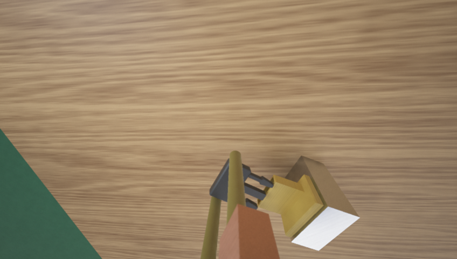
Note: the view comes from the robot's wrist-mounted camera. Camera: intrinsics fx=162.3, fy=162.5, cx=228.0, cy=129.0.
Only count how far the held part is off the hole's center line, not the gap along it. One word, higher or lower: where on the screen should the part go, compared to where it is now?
higher
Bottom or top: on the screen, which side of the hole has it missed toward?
bottom
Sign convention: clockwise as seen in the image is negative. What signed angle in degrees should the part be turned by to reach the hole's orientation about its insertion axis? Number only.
-13
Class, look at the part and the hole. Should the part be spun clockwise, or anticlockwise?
clockwise
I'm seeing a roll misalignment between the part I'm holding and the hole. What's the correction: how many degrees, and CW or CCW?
13° CW
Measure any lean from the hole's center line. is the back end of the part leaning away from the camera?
no
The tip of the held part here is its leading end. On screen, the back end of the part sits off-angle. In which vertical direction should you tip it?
Down
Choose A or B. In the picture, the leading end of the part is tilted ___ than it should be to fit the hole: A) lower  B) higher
A
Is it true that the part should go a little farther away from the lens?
Yes
